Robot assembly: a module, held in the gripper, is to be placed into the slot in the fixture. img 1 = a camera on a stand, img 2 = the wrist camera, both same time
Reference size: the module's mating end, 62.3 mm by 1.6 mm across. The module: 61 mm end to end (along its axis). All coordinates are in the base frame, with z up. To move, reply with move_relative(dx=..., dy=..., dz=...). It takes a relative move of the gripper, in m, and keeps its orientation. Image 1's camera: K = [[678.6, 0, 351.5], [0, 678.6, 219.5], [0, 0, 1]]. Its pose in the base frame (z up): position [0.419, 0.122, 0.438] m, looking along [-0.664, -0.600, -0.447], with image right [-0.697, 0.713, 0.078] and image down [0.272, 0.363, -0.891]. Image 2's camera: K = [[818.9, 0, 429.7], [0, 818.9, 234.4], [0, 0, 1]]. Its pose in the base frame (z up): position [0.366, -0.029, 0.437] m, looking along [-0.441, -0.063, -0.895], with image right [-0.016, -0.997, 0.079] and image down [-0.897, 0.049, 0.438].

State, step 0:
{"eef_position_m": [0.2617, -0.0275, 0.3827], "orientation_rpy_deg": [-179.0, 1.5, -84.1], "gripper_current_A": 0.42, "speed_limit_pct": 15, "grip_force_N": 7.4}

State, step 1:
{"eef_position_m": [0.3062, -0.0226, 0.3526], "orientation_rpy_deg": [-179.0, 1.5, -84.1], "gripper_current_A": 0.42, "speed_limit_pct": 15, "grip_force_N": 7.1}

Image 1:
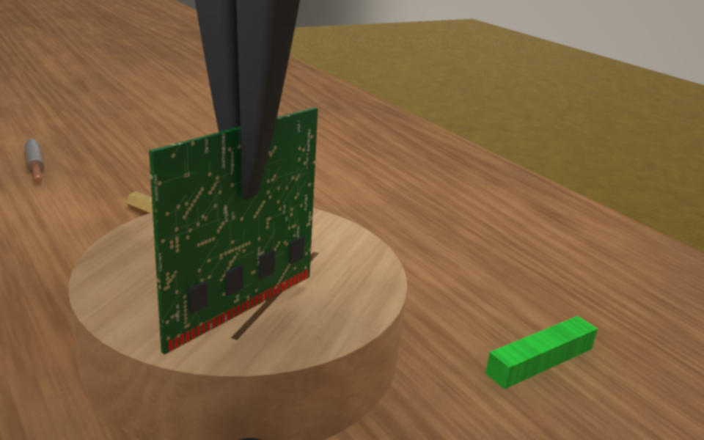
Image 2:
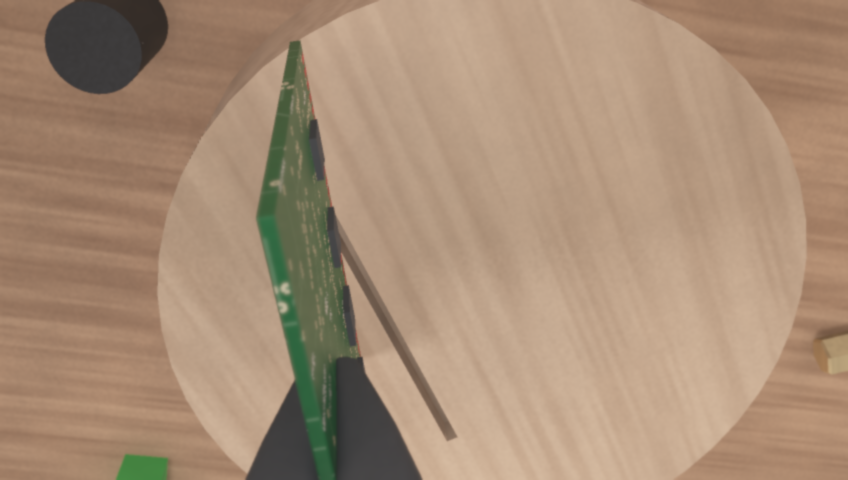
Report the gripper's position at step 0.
[0.2617, -0.0275, 0.3827]
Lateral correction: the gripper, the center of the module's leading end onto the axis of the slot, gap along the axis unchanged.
move_relative(dx=-0.0226, dy=-0.0085, dz=0.0000)
